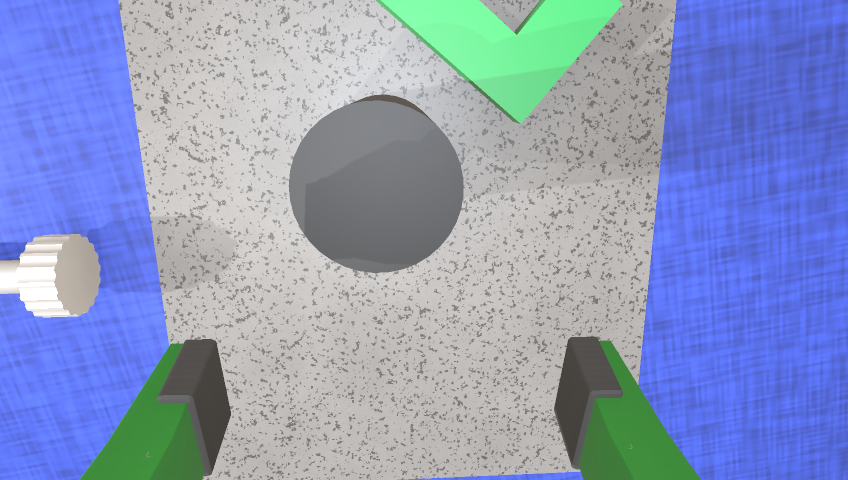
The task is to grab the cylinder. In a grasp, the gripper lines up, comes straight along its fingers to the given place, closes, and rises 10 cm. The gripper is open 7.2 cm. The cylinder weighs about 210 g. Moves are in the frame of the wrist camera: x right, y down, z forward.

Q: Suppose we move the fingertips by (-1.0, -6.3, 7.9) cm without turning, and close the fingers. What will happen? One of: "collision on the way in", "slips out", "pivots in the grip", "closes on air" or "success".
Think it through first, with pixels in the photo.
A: Open fingertips: (274, 143) and (477, 145)
Their height above the table: 7.4 cm
Way in: clear.
The fingers overlap it by 3.2 cm from their tips.
Width at the pads: 5.3 cm
Once gripped, the pads press on it head-on.
Weight: about 210 g
Center of mass: (381, 167)
The pads can hold that.
Answer: success

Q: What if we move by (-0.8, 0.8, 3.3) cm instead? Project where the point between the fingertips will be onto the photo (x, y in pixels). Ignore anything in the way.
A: (372, 375)

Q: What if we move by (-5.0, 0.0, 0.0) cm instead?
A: (163, 376)

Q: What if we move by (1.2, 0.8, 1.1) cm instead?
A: (448, 398)

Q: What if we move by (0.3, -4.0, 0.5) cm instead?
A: (410, 193)

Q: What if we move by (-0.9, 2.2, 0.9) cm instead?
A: (359, 462)

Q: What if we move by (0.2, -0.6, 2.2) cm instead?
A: (406, 329)

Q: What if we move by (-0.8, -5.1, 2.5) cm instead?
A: (370, 156)

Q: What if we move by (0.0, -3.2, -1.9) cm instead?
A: (389, 224)
